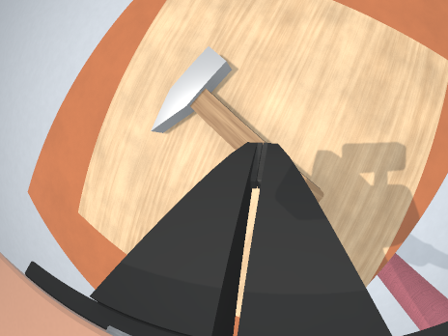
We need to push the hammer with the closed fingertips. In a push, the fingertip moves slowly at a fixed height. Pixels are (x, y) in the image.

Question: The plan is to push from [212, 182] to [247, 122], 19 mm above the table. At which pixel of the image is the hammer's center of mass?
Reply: [198, 93]

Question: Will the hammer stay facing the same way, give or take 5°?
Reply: No.
